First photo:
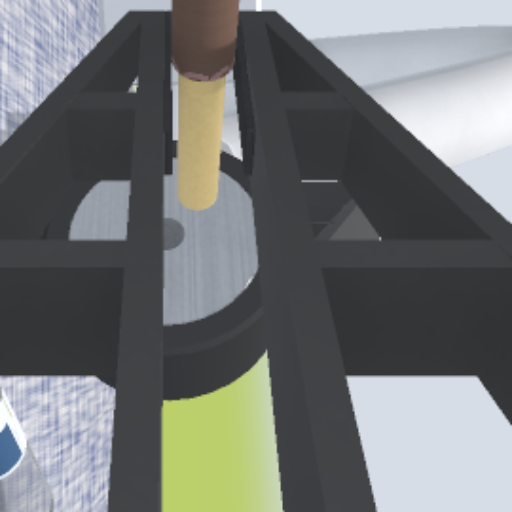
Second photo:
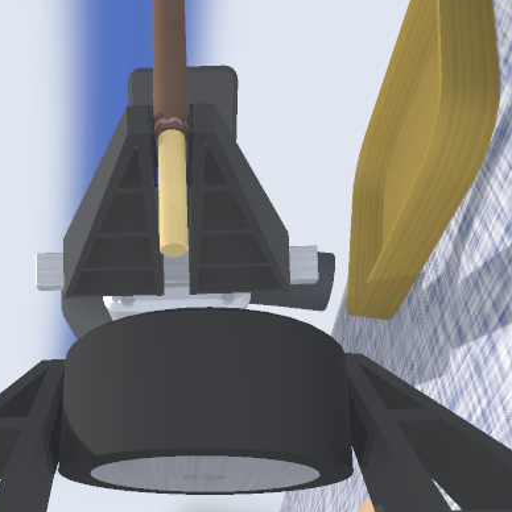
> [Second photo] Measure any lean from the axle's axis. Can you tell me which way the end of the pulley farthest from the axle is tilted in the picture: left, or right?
Left

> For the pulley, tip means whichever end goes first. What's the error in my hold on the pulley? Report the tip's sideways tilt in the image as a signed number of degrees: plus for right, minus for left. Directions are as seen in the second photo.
2°

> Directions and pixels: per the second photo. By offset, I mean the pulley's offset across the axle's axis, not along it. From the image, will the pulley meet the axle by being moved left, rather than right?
Yes

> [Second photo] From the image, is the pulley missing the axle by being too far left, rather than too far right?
No

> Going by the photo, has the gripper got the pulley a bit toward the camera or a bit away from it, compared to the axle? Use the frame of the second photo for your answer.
A bit toward the camera, 11.0 mm.

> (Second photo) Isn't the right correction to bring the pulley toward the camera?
No
